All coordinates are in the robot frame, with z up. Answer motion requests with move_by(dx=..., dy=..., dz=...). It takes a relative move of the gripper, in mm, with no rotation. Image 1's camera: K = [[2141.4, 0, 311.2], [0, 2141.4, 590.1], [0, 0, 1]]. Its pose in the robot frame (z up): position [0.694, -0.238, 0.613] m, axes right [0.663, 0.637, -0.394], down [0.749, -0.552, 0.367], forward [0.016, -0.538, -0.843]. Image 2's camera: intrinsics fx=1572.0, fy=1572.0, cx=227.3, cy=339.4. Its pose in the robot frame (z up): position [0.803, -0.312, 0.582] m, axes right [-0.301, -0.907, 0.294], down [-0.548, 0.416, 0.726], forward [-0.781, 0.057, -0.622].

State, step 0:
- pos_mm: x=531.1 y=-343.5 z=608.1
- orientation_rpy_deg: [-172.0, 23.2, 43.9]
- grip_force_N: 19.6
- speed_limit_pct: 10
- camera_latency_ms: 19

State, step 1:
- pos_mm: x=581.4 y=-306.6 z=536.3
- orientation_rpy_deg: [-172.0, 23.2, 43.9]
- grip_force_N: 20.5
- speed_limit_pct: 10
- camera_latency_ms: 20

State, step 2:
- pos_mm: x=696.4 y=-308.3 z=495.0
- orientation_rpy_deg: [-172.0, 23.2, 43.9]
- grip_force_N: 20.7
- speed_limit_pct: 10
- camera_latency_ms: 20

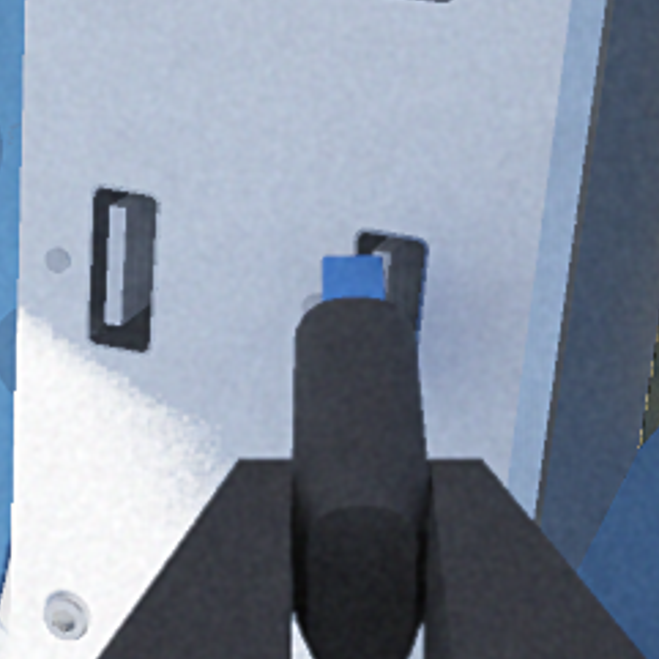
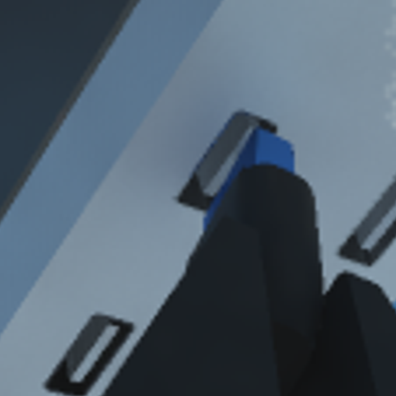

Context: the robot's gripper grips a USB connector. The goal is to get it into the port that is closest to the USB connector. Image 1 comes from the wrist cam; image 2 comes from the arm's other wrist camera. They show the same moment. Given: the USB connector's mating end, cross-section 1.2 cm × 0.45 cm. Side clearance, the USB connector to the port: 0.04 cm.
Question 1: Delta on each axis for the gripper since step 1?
x=115.0 y=-1.7 z=-41.3

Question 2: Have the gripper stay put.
move_by(dx=0.0, dy=0.0, dz=0.0)

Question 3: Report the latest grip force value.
20.7 N
